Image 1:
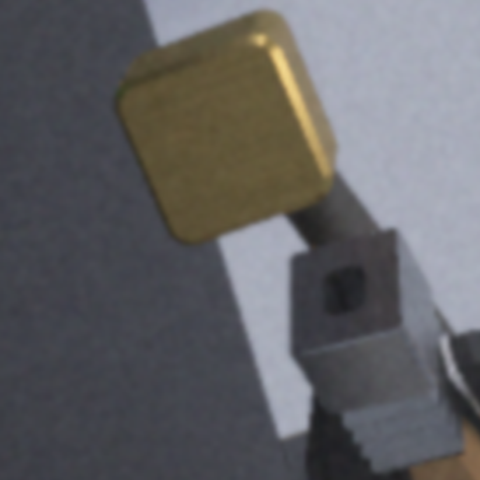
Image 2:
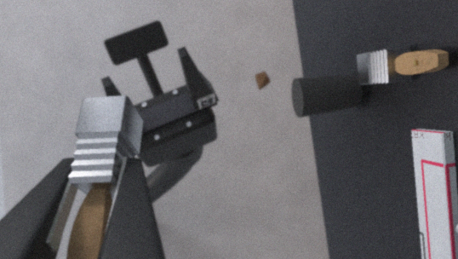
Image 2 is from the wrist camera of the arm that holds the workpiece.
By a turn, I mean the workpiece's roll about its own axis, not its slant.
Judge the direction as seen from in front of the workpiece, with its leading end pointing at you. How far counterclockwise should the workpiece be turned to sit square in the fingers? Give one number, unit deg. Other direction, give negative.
7
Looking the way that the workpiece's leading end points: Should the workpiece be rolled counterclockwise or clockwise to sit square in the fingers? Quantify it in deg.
clockwise, 7 deg
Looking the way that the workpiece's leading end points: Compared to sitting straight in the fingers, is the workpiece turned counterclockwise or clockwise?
counterclockwise
